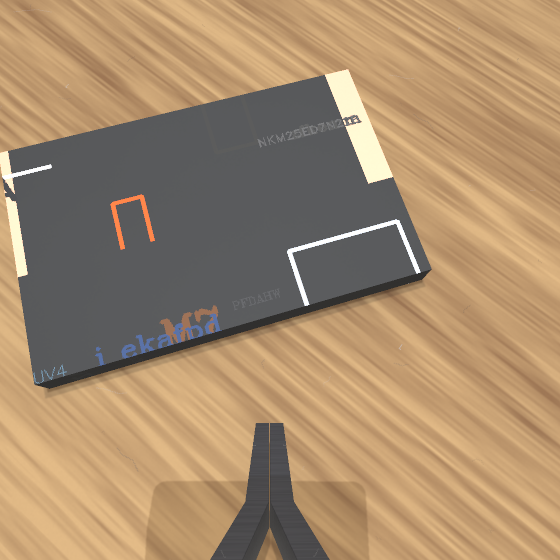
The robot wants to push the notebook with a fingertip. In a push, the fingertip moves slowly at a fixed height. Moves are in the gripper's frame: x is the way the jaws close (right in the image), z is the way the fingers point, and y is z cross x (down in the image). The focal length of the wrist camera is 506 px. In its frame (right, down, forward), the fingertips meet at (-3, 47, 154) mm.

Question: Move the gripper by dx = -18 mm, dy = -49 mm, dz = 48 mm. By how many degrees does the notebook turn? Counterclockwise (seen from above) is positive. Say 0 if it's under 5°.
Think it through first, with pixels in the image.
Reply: The push goes from (269, 435) to (216, 228).
In the image, it goes mostly up.
The center of mass is at (210, 216).
The push's line passes through the center of mass.
Pushing up, through the center of mass, slides it with almost no turn.
Answer: 0

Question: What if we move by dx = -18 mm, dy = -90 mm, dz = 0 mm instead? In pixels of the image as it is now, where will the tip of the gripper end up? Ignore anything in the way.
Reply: (191, 135)
